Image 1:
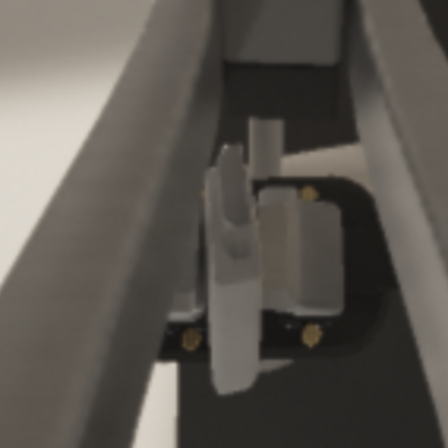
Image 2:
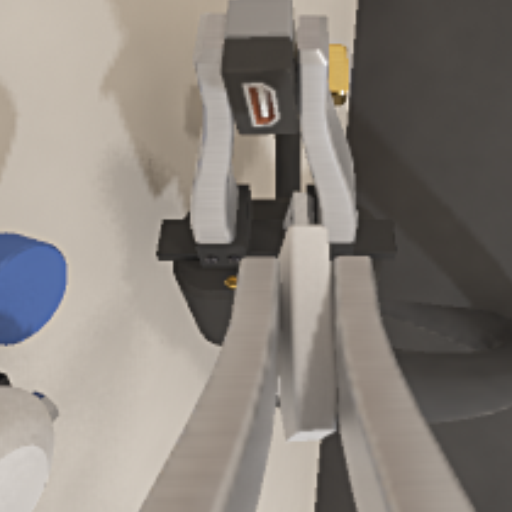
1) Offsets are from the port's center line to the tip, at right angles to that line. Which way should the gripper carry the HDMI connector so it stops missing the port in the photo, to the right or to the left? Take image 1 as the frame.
It should carry it to the right.

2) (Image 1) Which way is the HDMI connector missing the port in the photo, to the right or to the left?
It's missing it to the left.

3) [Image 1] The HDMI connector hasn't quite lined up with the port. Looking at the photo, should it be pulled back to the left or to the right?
It should be pulled back to the right.

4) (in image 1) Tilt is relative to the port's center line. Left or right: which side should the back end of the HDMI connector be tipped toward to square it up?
Right

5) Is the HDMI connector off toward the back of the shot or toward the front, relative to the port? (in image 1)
Toward the front

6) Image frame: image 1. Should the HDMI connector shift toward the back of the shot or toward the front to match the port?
Toward the back
